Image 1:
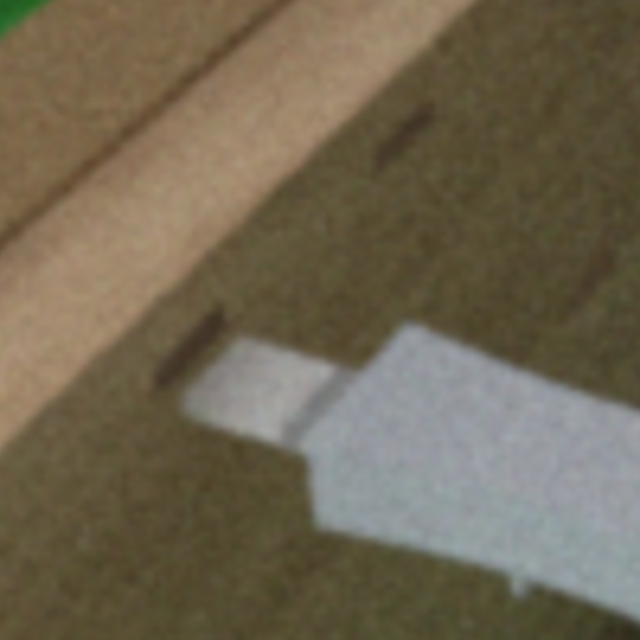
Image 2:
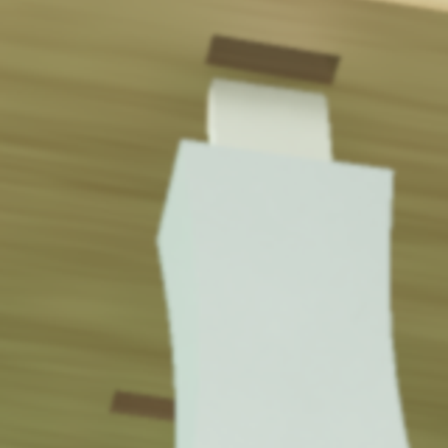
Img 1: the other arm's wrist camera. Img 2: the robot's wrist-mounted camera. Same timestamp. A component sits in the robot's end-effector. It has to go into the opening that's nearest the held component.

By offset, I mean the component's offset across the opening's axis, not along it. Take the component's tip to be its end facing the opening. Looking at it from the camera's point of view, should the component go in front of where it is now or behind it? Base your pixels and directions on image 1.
front
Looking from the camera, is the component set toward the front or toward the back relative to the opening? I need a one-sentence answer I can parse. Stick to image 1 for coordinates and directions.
It is set toward the back.
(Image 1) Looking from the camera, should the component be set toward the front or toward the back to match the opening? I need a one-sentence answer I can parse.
It should be set toward the front.
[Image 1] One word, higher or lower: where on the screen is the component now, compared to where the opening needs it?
lower
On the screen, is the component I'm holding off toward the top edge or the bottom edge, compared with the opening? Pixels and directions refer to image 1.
bottom
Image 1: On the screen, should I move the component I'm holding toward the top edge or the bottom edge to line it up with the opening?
top
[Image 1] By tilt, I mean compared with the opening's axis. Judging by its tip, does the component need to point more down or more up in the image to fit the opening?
down
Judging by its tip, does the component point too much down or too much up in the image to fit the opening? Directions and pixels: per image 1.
up
